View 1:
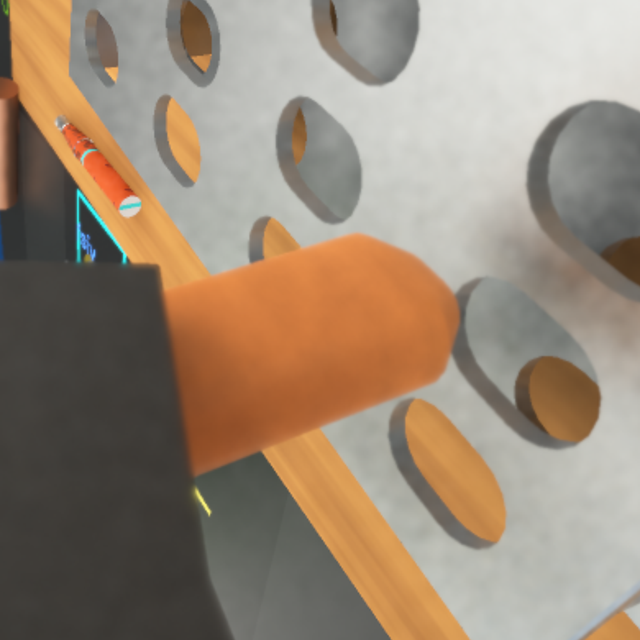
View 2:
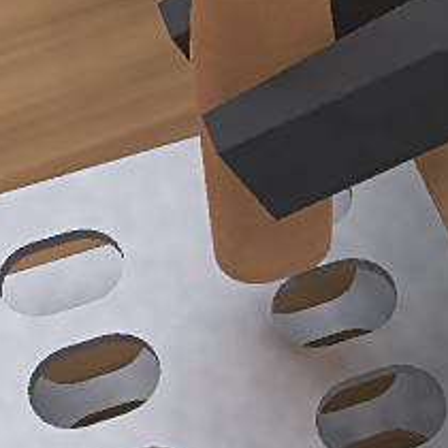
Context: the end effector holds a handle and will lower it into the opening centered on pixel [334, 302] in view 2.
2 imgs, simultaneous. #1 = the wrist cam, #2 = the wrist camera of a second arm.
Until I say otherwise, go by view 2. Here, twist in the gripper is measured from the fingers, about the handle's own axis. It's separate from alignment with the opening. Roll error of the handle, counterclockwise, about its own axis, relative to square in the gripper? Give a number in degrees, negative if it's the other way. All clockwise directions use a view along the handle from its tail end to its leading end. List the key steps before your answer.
Across its leading end, its midline runs from (240, 269) to (307, 250)
Square in the fingers, that would run from (240, 269) to (307, 250)
So it's rolled about 0°
So: 0
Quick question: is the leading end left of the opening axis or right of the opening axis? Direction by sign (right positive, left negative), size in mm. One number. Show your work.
Leading end at (273, 260), opening at (334, 302)
Gap along the axis ≈ 7.6 mm
Pushed straight in, it lands at (278, 290)
Its miss has a component of 54.7 px left
Scale that way ≈ 7.39 px/mm
Offset = 54.7 / 7.39 = 7.4 mm
So: -7.4
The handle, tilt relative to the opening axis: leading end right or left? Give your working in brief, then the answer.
Leading end at (273, 260)
30 mm back along its center line: (266, 119)
If it were straight, that would be at (252, 114)
The difference has a component of 13.6 px right
At about 8.92 px/mm, that's 13.6 / 8.92 = 1.5 mm
Its tail end leans asin(1.5 / 30) = 3° that way, so its leading end points left
So: Left
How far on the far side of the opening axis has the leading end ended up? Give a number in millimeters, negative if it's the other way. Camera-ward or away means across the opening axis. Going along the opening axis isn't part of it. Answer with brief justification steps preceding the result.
View 2: leading end at (273, 260), opening at (334, 302)
View 1: leading end at (420, 296), opening at (515, 361)
Let g be the gap along the axis, d the offset away from view 2's camera, and s the offset to the right in view 2
s ≈ -7.4 mm
In view 2 it looks 6.1 mm out along the axis: 0.52 g + 0.85 d + 0.03 s = 6.1
In view 1 it looks 5.0 mm out along the axis: 0.72 g - 0.67 d - 0.18 s = 5.0
Solving: g = 7.7 mm, d = 2.8 mm
So: 2.8
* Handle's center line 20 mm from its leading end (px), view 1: (226, 362)
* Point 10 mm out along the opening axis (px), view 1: (427, 388)
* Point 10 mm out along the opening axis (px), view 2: (331, 261)
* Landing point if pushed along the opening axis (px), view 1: (486, 278)
